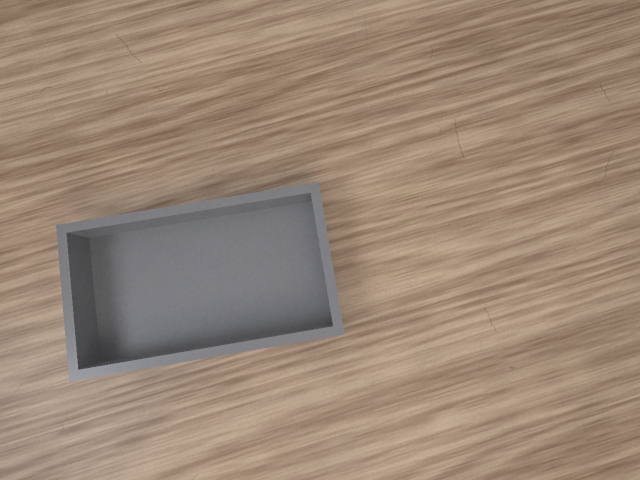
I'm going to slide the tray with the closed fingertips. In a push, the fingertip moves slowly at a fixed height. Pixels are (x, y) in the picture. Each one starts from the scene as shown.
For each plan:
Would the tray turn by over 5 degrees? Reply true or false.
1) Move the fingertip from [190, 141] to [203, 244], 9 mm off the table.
false
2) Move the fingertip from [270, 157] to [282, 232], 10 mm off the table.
true
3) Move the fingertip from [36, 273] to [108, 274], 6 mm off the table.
false
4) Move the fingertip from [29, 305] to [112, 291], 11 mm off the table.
false
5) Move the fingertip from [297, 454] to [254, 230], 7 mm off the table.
true
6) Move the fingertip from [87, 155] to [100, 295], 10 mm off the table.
true
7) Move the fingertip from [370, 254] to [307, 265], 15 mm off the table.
false
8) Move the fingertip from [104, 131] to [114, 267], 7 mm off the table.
true
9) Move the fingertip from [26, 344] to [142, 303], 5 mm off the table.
false
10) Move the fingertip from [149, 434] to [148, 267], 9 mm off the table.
true
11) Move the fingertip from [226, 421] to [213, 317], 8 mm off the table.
false
